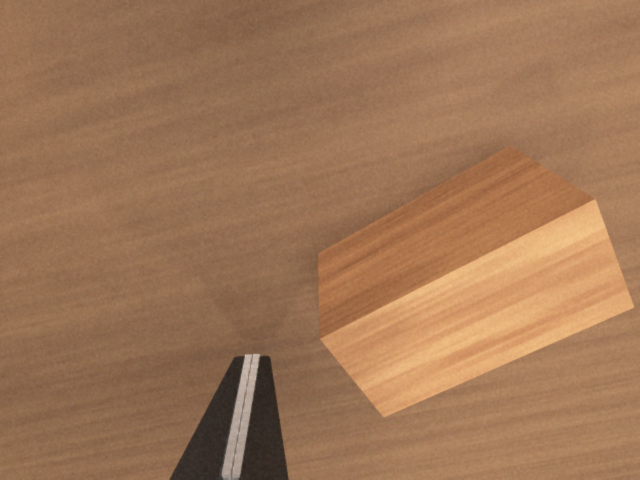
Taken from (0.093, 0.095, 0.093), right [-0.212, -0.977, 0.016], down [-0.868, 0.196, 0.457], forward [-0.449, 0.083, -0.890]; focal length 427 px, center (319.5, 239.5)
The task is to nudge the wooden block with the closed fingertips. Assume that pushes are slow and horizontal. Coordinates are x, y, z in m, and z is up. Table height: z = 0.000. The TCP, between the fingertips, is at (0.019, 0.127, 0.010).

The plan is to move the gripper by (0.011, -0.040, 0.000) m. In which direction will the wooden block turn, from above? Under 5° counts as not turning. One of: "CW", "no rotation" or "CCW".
CCW

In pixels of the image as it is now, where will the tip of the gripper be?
(402, 305)

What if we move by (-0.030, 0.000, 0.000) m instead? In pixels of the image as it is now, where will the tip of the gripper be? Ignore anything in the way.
(283, 442)

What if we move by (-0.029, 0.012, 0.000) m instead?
(243, 447)

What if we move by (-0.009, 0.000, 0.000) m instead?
(265, 392)
